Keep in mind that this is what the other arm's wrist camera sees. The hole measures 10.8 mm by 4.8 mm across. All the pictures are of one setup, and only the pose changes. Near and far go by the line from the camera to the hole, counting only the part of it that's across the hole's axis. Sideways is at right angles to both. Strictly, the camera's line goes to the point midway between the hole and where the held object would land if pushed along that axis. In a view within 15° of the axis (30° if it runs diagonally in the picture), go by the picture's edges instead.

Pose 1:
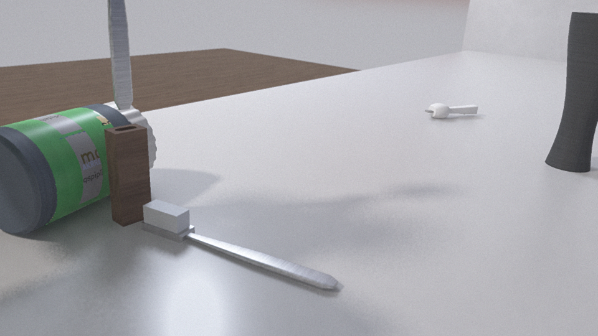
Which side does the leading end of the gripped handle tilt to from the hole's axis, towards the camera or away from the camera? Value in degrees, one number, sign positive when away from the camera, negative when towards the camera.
0
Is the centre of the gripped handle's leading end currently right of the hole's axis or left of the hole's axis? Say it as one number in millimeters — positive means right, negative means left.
0.0
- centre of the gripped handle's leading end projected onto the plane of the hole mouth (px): (125,128)
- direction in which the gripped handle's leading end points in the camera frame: [-0.05, 0.93, 0.35]

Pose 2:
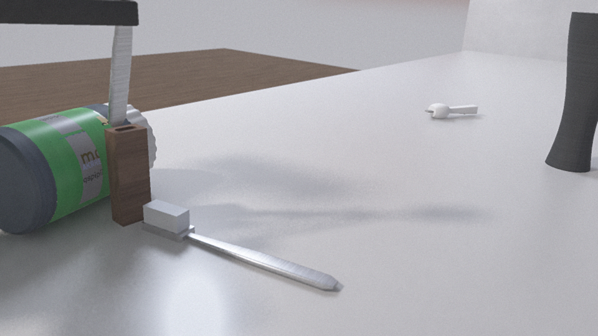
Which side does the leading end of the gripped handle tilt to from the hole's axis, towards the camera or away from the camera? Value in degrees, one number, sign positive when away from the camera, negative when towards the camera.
+16
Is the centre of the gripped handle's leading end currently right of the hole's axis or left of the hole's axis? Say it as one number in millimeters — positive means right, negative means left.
-4.1
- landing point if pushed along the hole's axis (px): (116,130)
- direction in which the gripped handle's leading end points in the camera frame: [-0.27, 0.81, 0.53]

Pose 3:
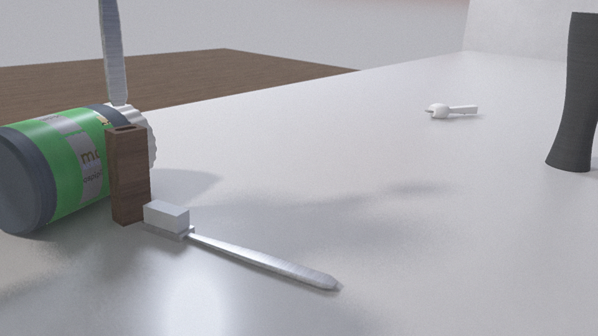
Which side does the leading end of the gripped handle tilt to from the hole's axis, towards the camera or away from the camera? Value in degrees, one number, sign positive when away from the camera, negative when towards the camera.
-2
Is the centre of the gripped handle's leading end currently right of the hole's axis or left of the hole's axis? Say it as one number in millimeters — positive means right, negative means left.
-2.3
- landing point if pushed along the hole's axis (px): (120,129)
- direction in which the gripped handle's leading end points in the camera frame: [-0.02, 0.95, 0.33]

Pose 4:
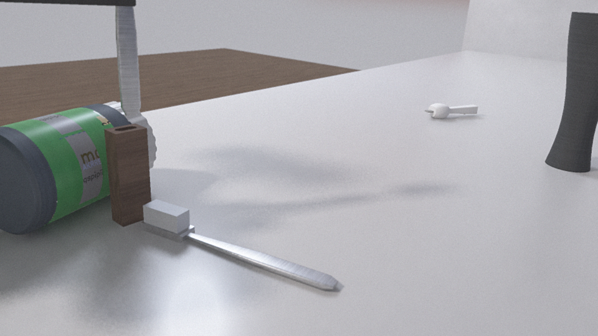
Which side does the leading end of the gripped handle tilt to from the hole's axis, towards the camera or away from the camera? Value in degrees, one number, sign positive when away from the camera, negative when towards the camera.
+1
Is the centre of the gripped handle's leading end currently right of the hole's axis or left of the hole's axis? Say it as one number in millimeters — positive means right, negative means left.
+3.0
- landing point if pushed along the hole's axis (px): (132,127)
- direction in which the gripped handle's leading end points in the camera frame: [-0.06, 0.93, 0.36]

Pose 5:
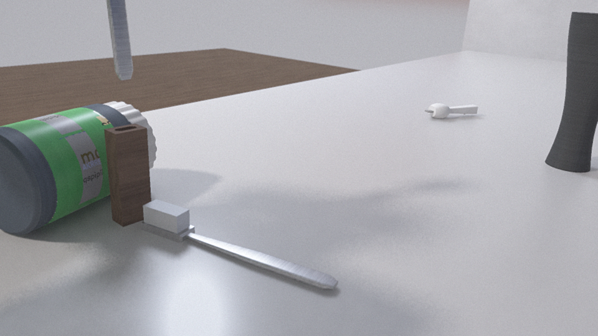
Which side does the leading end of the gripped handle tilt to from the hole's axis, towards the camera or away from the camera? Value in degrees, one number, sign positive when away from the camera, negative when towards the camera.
-4
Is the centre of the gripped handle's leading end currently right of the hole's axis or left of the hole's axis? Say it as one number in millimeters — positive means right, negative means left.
+1.4
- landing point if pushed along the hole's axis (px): (129,129)
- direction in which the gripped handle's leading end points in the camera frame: [0.01, 0.95, 0.30]

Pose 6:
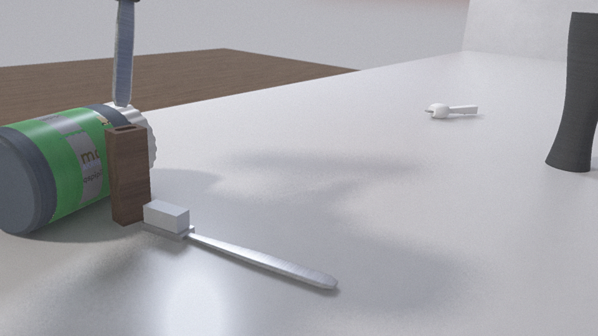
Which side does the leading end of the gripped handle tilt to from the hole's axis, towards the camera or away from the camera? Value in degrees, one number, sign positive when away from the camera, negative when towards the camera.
-20
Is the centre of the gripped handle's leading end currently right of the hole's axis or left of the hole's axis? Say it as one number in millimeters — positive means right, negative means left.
-1.4
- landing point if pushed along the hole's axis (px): (122,129)
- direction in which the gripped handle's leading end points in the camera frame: [-0.05, 1.00, -0.01]

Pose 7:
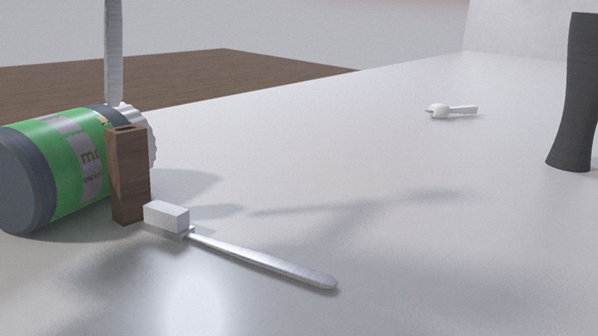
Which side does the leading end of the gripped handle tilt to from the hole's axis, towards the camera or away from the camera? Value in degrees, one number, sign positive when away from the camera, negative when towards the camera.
0
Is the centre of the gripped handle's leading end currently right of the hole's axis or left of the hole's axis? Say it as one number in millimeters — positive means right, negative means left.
-4.5
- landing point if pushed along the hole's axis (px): (115,132)
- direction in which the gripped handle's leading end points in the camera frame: [-0.12, 0.94, 0.33]

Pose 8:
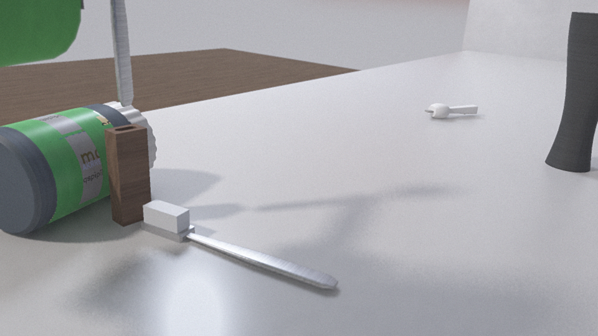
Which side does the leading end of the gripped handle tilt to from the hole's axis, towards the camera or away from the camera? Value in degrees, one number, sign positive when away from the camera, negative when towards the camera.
-1
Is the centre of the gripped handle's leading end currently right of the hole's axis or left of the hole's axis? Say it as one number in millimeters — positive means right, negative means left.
+1.1
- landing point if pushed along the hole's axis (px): (128,129)
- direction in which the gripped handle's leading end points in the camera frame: [-0.03, 0.94, 0.33]
